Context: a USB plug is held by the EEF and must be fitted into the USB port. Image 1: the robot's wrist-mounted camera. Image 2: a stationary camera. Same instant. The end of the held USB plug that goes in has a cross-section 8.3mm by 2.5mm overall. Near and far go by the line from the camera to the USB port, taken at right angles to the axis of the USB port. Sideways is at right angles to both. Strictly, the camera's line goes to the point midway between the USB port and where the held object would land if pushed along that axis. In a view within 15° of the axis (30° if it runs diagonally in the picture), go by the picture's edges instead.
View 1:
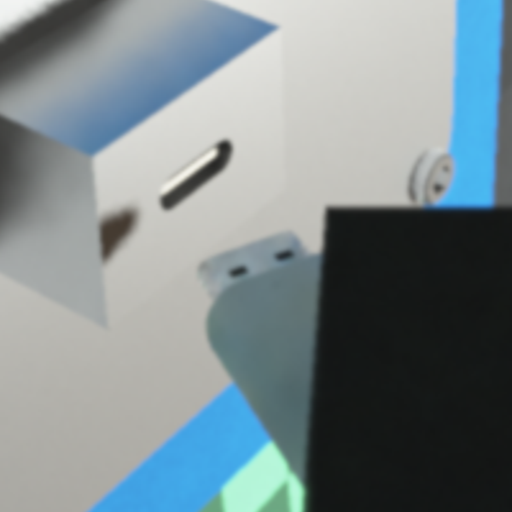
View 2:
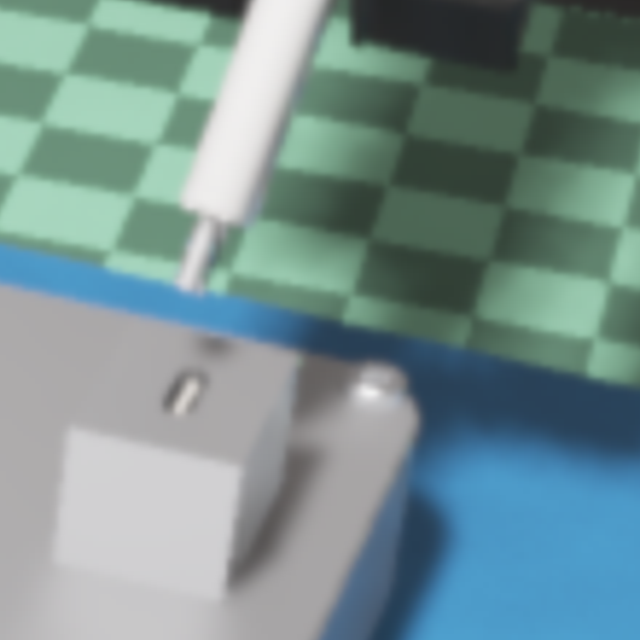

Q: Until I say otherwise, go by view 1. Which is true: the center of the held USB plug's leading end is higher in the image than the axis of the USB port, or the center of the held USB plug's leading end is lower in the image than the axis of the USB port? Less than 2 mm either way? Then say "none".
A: lower
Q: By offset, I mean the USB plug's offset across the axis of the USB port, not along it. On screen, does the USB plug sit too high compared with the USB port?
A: No
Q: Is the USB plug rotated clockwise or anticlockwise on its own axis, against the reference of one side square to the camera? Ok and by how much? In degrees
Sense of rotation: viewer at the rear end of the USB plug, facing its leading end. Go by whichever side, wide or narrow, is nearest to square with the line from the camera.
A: 22 degrees clockwise
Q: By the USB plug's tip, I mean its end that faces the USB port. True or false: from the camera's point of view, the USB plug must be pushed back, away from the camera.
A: True
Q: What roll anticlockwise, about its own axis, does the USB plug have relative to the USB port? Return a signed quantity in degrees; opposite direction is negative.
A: 2
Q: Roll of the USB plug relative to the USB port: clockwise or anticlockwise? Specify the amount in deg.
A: 2 degrees anticlockwise
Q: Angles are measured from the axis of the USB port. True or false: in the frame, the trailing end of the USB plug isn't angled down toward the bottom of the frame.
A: False
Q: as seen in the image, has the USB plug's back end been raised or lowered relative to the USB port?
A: it's been lowered.
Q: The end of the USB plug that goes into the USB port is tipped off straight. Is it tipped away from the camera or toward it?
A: away
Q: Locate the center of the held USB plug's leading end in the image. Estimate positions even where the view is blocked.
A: (248, 256)
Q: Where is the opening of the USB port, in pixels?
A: (197, 174)
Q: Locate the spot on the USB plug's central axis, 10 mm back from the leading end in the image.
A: (297, 323)
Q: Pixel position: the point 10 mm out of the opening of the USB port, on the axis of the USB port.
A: (297, 220)
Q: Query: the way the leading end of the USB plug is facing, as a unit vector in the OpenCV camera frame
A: [-0.43, -0.34, 0.84]
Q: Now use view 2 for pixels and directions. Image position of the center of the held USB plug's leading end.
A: (188, 289)
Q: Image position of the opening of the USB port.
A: (185, 391)
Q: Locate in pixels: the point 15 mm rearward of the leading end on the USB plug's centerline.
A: (246, 134)
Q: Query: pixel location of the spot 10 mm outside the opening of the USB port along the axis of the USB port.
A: (198, 296)
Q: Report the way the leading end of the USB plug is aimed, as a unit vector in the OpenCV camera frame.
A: [-0.34, 0.93, 0.15]
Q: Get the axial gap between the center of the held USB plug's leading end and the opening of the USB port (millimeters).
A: 8.2
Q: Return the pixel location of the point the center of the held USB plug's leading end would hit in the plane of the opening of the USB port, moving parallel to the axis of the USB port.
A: (178, 367)
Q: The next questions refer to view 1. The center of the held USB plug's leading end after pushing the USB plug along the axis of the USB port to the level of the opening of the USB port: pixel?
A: (165, 217)
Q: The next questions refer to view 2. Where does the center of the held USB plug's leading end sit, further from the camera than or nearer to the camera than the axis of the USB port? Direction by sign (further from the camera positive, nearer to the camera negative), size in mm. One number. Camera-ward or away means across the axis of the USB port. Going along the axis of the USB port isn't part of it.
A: 4.2
